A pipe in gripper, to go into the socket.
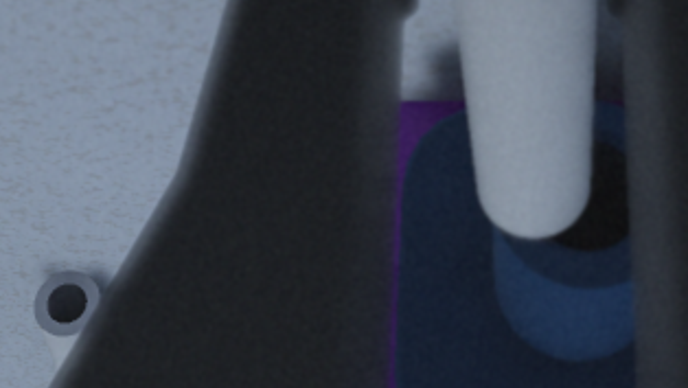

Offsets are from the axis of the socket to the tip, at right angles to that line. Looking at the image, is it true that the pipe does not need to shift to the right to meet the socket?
No
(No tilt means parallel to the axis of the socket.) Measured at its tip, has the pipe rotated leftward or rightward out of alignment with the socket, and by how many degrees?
Rightward, 2°
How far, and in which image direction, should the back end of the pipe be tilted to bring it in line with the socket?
2° to the right
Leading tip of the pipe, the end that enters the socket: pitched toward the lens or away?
Toward the lens
